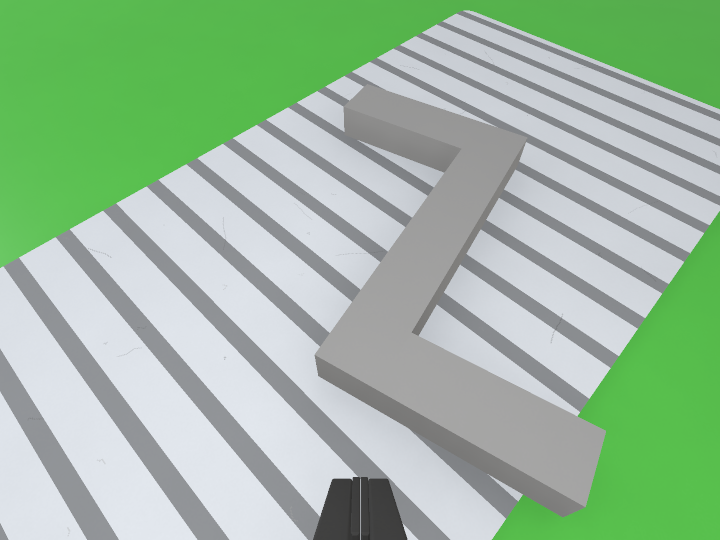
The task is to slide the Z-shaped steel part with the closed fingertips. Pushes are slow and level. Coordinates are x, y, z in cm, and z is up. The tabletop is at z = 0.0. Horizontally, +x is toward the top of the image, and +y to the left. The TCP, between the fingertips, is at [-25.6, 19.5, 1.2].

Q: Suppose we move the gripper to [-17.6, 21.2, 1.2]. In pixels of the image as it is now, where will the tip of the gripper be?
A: [315, 272]

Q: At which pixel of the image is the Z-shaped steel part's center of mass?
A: [437, 240]

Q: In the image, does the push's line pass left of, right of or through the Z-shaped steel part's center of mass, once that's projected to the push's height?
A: Left of it

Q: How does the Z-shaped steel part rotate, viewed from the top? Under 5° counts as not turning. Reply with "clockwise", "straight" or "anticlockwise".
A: clockwise

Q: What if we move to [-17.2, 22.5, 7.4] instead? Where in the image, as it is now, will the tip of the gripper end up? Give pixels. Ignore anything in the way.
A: [255, 137]
